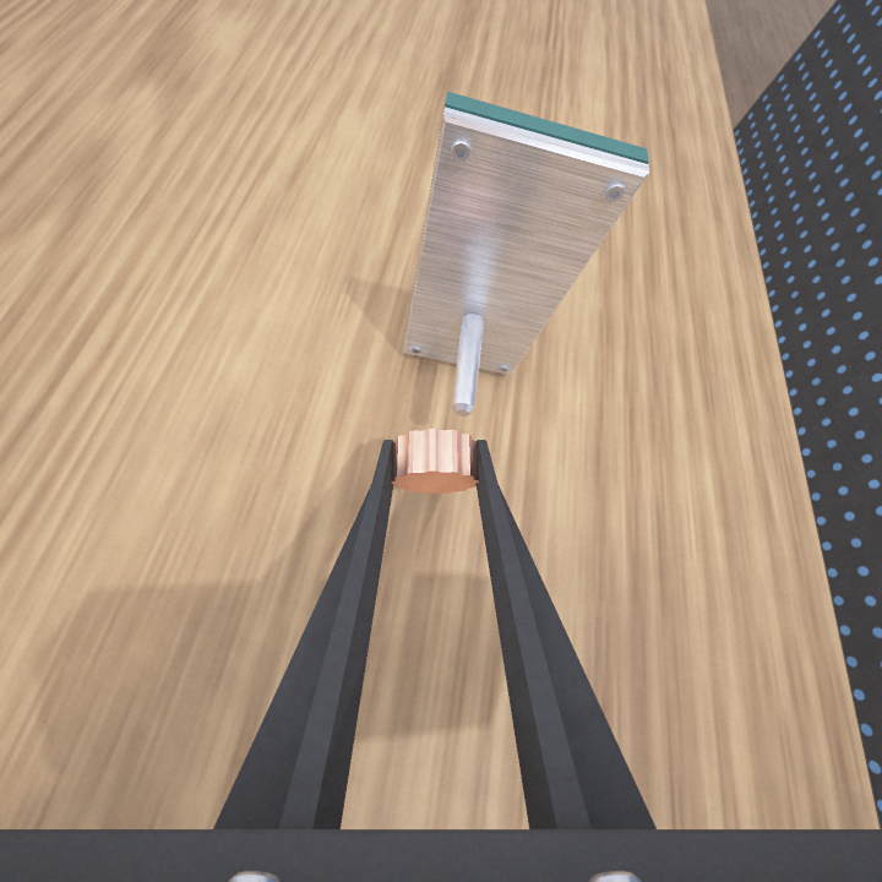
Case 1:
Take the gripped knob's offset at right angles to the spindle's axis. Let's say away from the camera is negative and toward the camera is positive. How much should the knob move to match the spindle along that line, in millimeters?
+6 mm

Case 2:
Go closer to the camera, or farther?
Closer.

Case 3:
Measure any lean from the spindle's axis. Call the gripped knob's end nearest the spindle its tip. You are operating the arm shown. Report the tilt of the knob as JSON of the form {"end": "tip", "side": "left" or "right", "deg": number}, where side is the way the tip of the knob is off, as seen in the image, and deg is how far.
{"end": "tip", "side": "left", "deg": 7}

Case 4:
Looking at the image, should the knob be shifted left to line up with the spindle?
No
